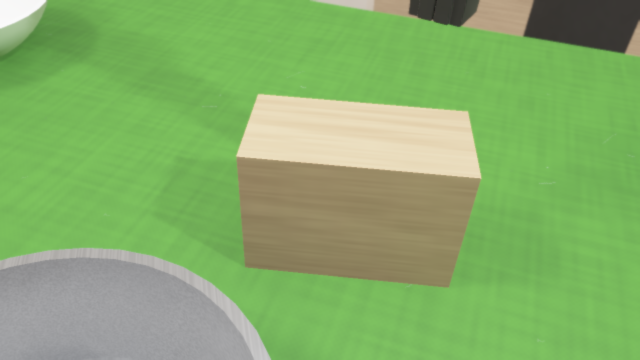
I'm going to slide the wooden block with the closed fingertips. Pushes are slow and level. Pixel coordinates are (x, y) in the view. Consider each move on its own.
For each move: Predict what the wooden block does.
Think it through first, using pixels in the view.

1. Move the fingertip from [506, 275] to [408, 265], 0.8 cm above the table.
Center of mass: [353, 191]
Looking along the push, its line passes 1.7 cm left of the center of mass.
Pushing on the left turns it clockwise.
Answer: It slides, and turns clockwise by about 20° (seen from above).

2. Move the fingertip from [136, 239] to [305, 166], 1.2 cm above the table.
Center of mass: [353, 191]
Looking along the push, its line passes 3.5 cm left of the center of mass.
Pushing on the left turns it clockwise.
Answer: It slides, and turns clockwise by about 35° (seen from above).

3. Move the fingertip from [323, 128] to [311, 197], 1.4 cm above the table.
Center of mass: [353, 191]
Looking along the push, its line passes 1.6 cm right of the center of mass.
Pushing on the right turns it counterclockwise.
Answer: It slides, and turns counterclockwise by about 25° (seen from above).
